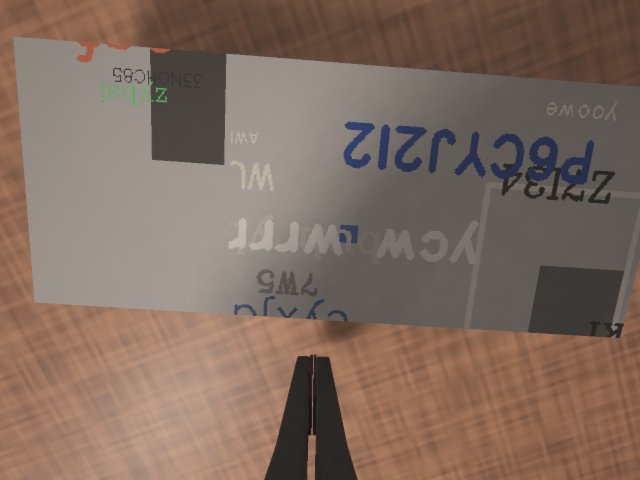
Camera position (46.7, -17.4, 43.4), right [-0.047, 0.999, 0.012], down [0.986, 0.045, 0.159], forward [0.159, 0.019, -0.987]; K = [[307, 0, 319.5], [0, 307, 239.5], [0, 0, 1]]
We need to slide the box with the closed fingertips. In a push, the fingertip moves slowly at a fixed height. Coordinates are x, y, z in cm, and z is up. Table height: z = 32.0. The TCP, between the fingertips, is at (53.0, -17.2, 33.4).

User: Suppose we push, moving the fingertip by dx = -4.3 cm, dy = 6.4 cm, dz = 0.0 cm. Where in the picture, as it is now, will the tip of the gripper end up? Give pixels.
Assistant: (508, 262)

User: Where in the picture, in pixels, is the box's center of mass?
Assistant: (338, 198)

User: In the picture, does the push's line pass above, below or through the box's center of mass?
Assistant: Below it

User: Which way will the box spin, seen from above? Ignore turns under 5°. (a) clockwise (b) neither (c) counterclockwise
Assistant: c
